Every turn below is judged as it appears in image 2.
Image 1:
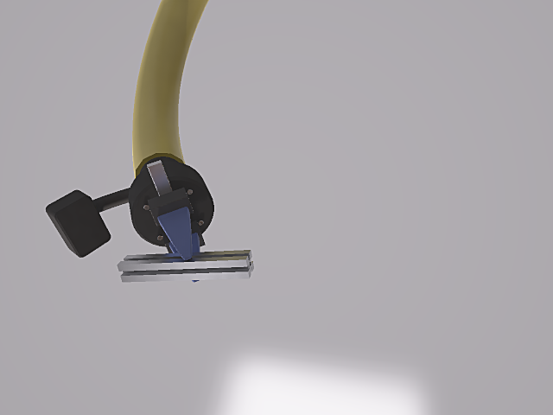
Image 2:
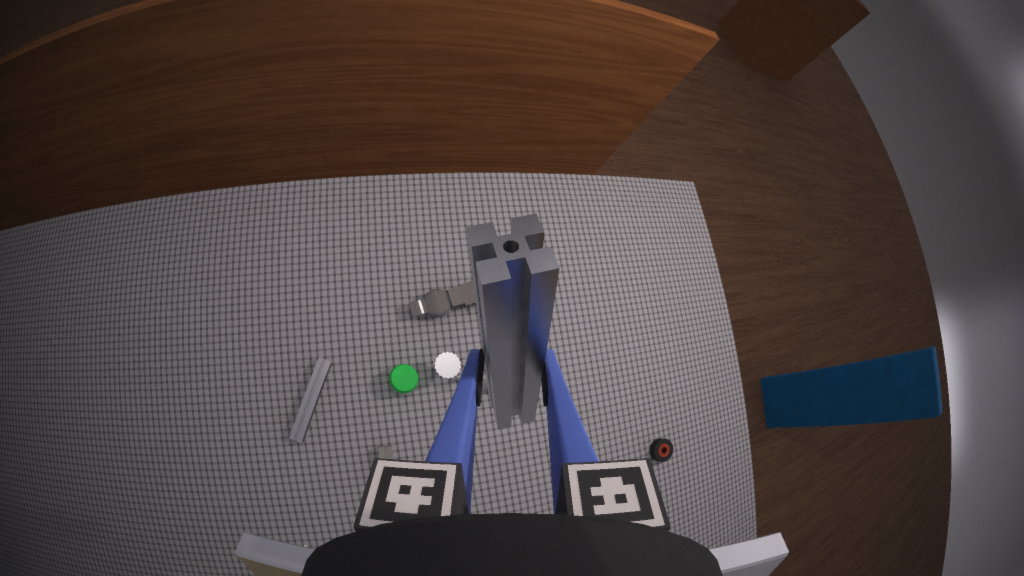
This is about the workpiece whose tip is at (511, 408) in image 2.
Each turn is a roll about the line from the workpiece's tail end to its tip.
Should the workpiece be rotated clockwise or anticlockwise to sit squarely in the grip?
Clockwise
